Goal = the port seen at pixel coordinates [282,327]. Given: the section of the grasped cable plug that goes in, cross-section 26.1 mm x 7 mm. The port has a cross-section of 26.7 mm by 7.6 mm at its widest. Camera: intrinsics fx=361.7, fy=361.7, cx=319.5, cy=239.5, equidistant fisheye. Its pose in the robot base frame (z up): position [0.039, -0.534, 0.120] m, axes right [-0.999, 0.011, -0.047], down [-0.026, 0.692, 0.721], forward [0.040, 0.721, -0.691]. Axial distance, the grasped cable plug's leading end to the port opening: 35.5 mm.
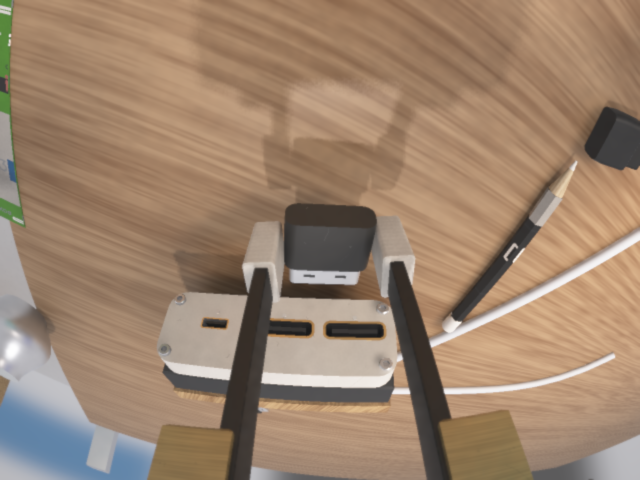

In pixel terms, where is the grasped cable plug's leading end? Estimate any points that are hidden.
[323, 277]
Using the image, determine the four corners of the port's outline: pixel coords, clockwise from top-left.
[255, 319], [312, 322], [311, 336], [253, 333]
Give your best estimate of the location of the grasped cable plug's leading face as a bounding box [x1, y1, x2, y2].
[289, 269, 357, 284]
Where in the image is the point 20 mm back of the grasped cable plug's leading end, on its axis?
[328, 239]
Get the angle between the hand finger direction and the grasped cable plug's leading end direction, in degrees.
78.0
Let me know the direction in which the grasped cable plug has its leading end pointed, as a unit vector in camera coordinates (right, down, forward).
[-0.07, 0.72, 0.69]
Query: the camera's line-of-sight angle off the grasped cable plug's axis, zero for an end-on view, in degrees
40.8
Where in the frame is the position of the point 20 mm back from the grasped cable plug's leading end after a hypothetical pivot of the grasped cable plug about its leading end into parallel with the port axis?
[323, 240]
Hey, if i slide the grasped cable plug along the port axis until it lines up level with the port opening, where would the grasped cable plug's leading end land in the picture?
[323, 324]
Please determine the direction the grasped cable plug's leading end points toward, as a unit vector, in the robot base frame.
[0.08, 1.00, 0.05]
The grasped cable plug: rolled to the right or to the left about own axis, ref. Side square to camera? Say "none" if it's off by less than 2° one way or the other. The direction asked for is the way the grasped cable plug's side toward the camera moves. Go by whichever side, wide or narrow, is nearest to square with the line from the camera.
Right
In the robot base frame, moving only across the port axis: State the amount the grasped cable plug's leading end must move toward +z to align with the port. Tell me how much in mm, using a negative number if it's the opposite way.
2.8
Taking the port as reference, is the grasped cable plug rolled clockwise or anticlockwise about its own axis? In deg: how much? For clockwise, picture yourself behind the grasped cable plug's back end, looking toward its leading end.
3.8° anticlockwise
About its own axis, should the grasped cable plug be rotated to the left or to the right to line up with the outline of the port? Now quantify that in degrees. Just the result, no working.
3.8° left
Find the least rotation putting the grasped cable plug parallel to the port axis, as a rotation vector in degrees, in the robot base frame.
[-3, 0, 5]
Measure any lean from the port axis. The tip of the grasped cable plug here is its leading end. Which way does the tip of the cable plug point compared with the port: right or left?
Left
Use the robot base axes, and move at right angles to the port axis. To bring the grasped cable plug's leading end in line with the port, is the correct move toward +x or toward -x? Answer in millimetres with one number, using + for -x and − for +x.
-18.7
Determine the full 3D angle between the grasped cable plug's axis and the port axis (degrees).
5.4
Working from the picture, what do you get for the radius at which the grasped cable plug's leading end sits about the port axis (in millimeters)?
18.9
